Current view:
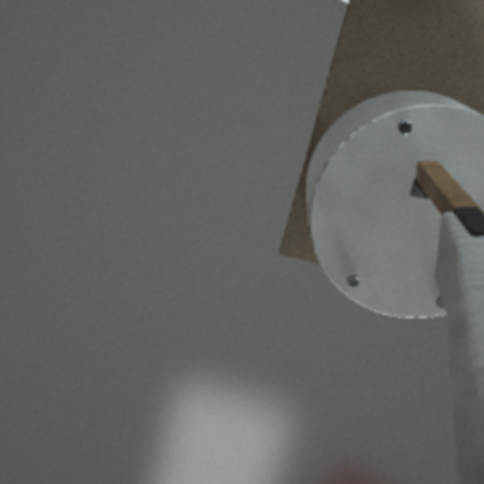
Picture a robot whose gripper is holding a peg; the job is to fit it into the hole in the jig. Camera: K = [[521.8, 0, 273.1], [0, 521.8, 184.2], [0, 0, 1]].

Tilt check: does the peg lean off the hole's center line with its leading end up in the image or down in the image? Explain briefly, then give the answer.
Leading end at (426, 170)
30 mm back along its center line: (449, 198)
If it were straight, that would be at (449, 194)
The difference has a component of 3.8 px down in the image
At about 2.73 px/mm, that's 3.8 / 2.73 = 1.4 mm
Its back end leans asin(1.4 / 30) = 3° that way, so its leading end points up in the image
Final answer: Up
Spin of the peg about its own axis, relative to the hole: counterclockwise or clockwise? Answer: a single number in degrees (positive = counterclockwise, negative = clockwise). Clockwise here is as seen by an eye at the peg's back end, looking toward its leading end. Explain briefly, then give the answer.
Across its leading end, its midline runs from (416, 170) to (437, 170)
Matched to the hole, that would run from (416, 167) to (436, 172)
So it's rolled about 15° counterclockwise
Final answer: +15
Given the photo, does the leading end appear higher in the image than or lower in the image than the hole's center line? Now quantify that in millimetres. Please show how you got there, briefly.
Leading end at (426, 170), hole at (422, 188)
Gap along the axis ≈ 6.6 mm
Pushed straight in, it lands at (422, 165)
Its miss has a component of 22.4 px up in the image
Scale that way ≈ 2.3 px/mm
Offset = 22.4 / 2.3 = 9.7 mm
Final answer: Higher, 9.7 mm
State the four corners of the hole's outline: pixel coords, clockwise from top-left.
(415, 175), (435, 180), (428, 200), (408, 195)
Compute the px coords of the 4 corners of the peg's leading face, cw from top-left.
(417, 160), (438, 160), (436, 180), (415, 180)
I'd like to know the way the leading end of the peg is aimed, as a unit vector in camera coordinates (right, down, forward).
[0.01, -0.35, 0.94]
